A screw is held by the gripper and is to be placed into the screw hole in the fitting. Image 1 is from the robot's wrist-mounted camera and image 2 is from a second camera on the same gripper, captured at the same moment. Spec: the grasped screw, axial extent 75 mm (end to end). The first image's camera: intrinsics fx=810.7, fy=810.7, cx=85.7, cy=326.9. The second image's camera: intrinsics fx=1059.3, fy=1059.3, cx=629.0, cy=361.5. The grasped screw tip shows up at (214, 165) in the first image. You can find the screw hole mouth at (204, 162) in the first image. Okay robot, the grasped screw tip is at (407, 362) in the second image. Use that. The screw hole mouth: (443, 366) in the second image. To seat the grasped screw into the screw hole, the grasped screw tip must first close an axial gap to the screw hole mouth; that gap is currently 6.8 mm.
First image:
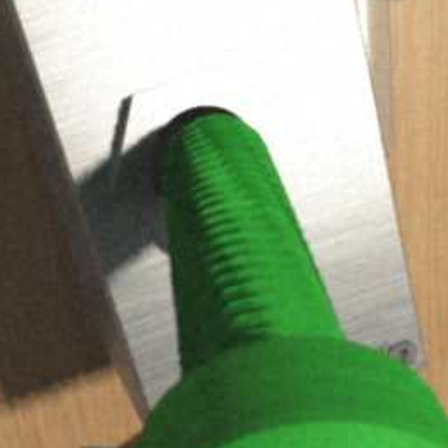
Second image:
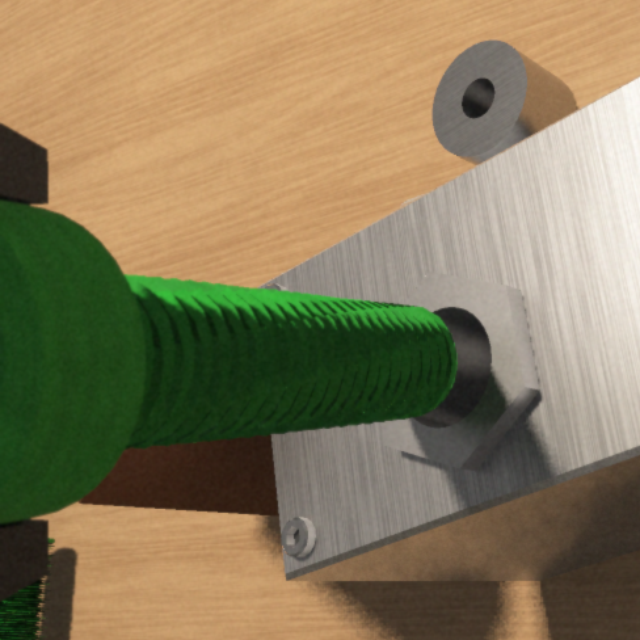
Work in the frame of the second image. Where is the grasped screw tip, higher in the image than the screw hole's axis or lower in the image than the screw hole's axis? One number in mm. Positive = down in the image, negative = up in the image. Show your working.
Tip at (407, 362), screw hole at (443, 366)
Gap along the axis ≈ 6.8 mm
Pushed straight in, it lands at (441, 370)
Its miss has a component of 3.7 px down in the image
Scale that way ≈ 7.03 px/mm
Offset = 3.7 / 7.03 = 0.5 mm
Final answer: 0.5
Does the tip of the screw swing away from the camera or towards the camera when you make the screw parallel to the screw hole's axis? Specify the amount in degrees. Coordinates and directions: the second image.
Towards, 17 deg
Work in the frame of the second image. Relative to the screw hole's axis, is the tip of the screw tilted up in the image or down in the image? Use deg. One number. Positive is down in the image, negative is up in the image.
-7
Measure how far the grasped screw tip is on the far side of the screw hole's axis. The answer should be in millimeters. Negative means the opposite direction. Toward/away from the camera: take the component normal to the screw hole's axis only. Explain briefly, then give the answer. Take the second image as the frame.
The second image: tip at (407, 362), screw hole at (443, 366)
The first image: tip at (214, 165), screw hole at (204, 162)
Let g be the gap along the axis, d the offset away from the second image's camera, and s the offset downward in the second image
s ≈ 0.5 mm
In the second image it looks 4.9 mm out along the axis: 0.68 g + 0.73 d = 4.9
In the first image it looks -0.2 mm across the axis (down is positive): -0.99 d + 0.15 s = -0.2
Solving: g = 6.9 mm, d = 0.3 mm
Final answer: 0.3
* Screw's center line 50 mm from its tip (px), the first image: (263, 364)
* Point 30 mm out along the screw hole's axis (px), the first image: (274, 189)
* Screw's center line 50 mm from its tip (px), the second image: (143, 362)
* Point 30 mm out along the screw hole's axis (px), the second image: (273, 324)
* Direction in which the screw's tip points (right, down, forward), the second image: [0.28, 0.00, 0.96]
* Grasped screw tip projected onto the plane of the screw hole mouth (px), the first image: (202, 160)
